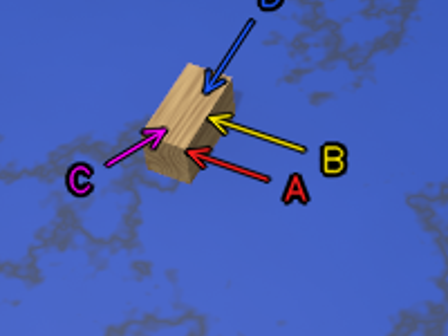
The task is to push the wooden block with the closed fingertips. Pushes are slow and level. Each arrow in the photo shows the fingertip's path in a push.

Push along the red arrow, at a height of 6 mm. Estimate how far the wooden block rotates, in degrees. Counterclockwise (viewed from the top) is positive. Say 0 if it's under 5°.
-36
